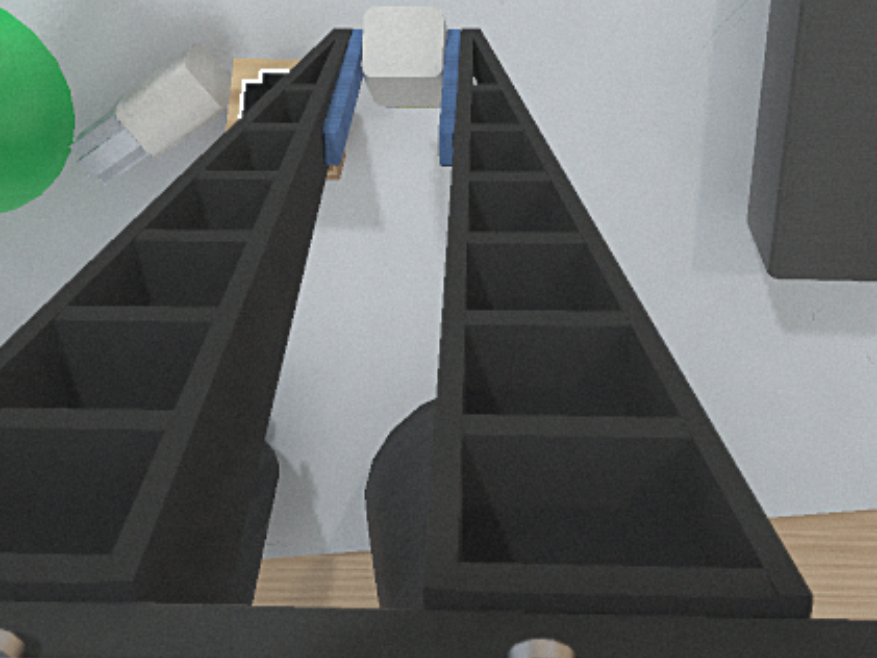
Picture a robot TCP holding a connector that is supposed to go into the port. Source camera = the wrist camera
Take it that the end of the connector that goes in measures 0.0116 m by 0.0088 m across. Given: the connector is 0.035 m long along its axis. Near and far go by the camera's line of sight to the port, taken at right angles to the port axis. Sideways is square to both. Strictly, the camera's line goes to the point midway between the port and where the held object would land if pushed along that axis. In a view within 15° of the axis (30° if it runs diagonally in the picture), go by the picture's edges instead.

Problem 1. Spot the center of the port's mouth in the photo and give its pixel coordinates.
(273, 100)
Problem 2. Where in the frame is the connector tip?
(415, 91)
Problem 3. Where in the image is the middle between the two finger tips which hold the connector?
(407, 43)
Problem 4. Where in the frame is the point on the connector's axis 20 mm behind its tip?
(409, 65)
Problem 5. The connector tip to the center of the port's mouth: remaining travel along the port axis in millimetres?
0.3 mm
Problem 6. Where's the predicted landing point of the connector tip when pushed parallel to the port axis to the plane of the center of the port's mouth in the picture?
(416, 92)
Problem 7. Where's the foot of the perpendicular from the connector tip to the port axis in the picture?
(272, 99)
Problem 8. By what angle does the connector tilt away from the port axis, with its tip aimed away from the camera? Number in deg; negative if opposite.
1.5
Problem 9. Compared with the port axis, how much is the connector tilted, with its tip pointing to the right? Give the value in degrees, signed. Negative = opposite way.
1.3
